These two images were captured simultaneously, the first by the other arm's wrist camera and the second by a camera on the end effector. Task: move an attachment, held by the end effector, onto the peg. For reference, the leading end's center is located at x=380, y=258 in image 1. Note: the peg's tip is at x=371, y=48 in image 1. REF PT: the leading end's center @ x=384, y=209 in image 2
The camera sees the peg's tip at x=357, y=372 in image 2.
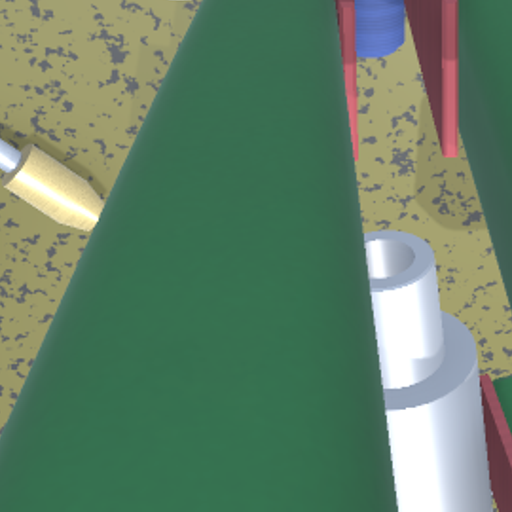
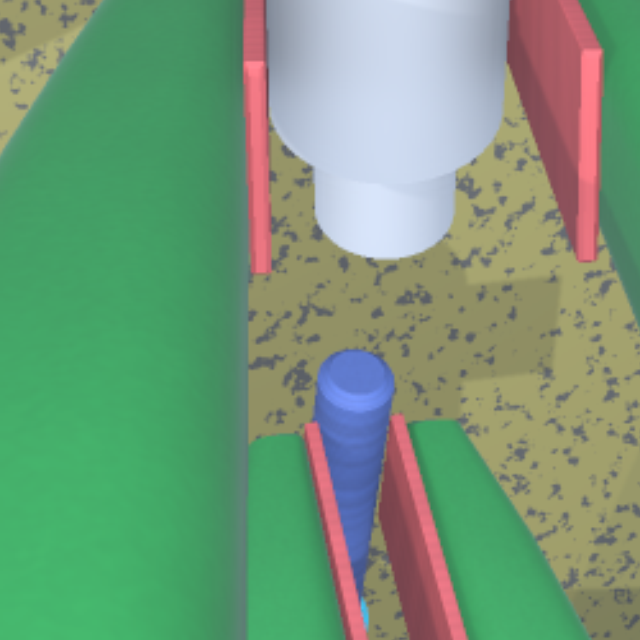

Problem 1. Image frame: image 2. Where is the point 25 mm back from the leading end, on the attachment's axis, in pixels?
x=386, y=22
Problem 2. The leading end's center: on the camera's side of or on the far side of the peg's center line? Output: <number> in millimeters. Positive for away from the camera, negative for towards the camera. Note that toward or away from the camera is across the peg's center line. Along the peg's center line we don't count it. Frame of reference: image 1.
-2.8
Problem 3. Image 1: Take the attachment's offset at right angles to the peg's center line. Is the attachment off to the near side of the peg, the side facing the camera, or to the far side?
near
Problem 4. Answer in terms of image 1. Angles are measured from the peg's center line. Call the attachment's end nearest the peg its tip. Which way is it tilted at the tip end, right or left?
left
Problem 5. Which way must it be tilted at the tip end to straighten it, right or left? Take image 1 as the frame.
right
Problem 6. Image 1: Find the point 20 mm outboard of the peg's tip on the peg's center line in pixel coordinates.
x=374, y=186
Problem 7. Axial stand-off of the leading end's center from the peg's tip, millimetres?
29.1 mm
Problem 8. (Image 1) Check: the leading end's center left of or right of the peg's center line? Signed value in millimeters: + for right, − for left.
0.6
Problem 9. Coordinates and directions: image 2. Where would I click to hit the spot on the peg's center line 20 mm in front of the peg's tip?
x=373, y=249
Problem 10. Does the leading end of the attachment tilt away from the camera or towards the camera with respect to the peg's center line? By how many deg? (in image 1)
Towards, 1°
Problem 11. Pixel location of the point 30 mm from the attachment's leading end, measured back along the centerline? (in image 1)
x=403, y=447
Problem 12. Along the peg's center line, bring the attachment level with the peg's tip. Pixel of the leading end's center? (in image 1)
x=376, y=56
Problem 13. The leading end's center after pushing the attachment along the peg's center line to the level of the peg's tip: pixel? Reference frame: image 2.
x=358, y=392
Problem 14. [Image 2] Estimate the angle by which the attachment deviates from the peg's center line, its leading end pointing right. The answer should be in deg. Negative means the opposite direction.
5
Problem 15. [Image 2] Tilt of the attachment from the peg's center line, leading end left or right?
Right
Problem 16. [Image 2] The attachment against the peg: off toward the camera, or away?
toward the camera
